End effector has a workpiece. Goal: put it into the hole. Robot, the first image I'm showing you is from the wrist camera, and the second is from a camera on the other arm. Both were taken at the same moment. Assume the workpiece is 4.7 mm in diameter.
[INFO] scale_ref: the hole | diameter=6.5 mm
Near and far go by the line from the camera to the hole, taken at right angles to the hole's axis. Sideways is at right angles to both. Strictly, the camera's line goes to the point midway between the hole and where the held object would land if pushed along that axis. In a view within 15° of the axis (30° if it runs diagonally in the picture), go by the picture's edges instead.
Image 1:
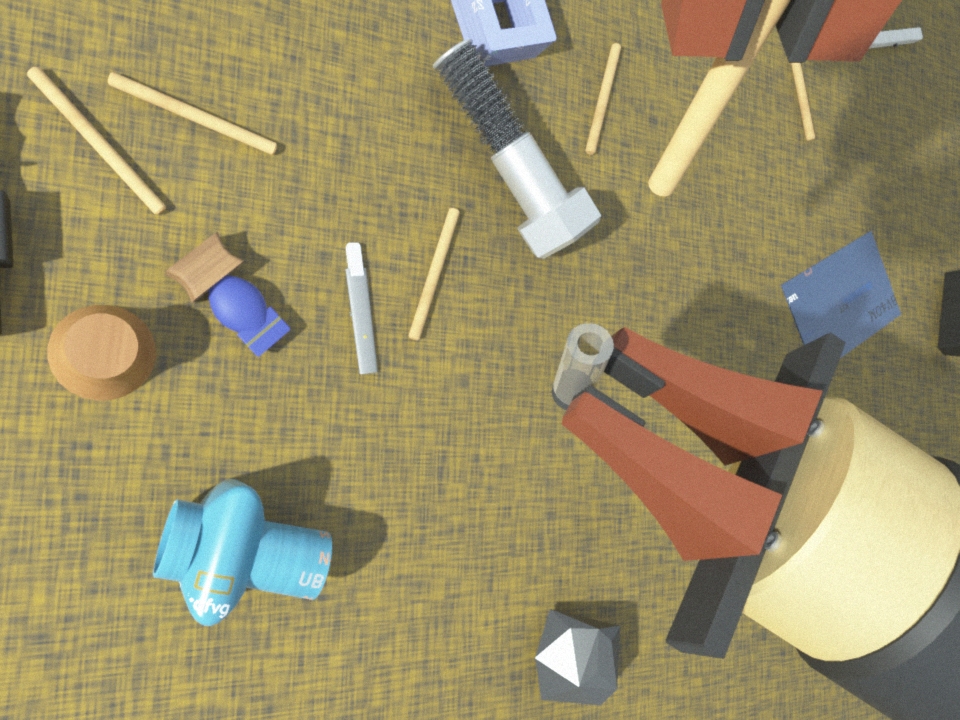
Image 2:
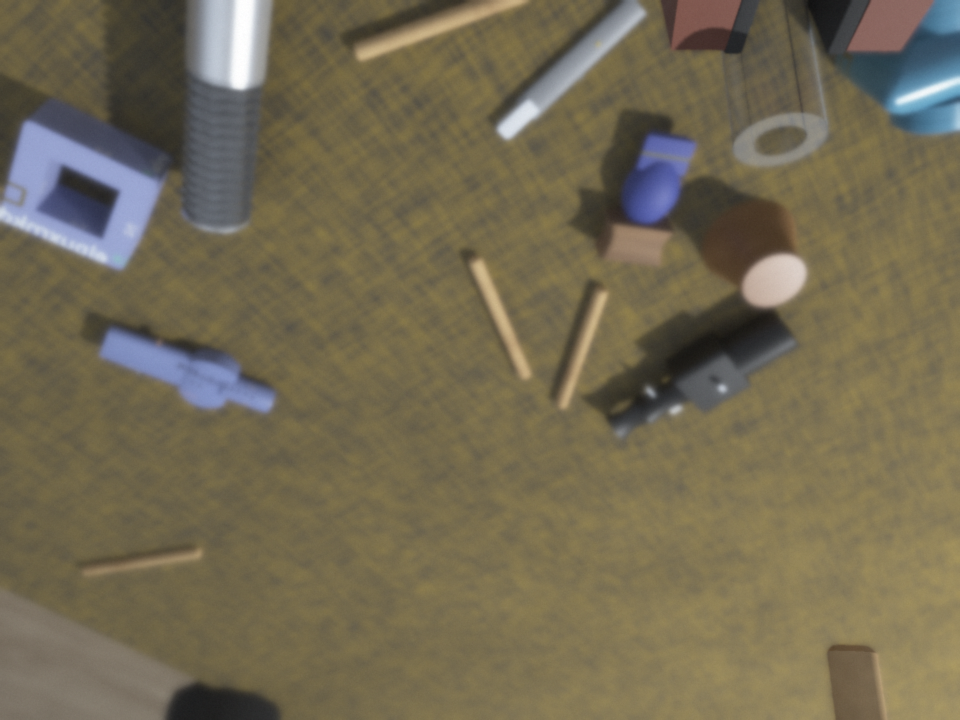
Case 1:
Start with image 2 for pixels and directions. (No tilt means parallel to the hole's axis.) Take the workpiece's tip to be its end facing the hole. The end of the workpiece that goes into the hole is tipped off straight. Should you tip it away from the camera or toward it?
toward
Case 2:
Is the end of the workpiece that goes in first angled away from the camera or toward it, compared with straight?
away
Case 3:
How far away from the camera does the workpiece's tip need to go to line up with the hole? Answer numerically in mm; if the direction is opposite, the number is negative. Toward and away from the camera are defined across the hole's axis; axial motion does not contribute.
+1.7
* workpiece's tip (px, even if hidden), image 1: [660, 187]
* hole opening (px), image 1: [590, 343]
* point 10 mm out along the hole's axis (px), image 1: [597, 324]
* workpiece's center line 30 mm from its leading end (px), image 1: [741, 48]
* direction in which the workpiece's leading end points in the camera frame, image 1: [-0.14, 0.42, 0.90]
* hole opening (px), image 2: [779, 141]
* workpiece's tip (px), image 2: [850, 645]
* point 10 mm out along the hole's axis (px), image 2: [789, 209]
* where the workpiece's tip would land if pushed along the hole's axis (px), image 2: [776, 134]
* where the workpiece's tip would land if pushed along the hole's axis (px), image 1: [597, 343]
